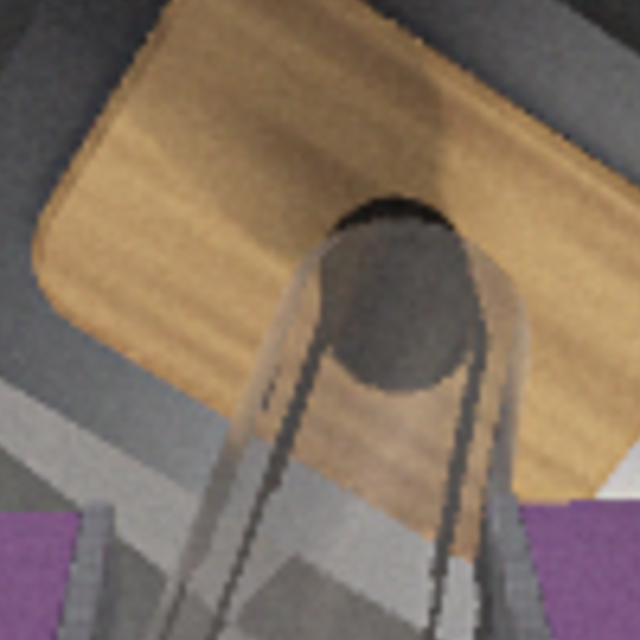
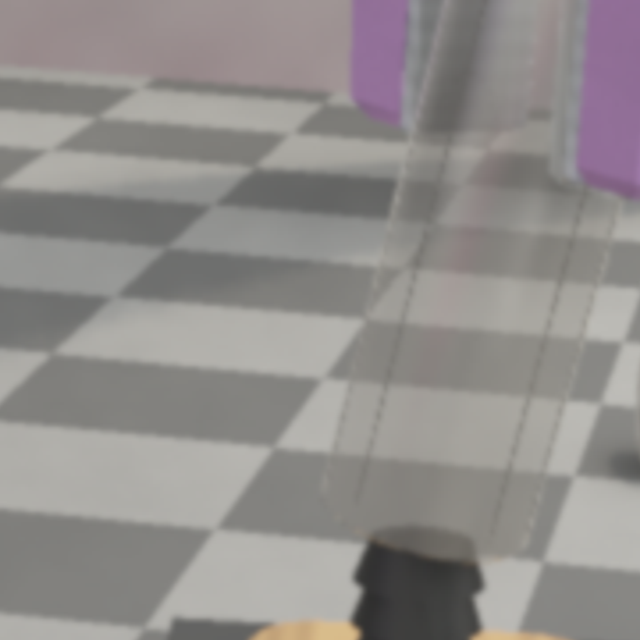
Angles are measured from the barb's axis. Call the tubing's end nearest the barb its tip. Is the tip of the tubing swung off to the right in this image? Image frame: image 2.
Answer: No.

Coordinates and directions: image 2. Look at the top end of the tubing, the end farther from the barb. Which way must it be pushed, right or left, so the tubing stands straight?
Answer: Left

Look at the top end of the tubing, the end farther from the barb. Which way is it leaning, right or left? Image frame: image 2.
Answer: Right

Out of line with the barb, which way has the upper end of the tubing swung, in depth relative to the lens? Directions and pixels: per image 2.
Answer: Toward the lens
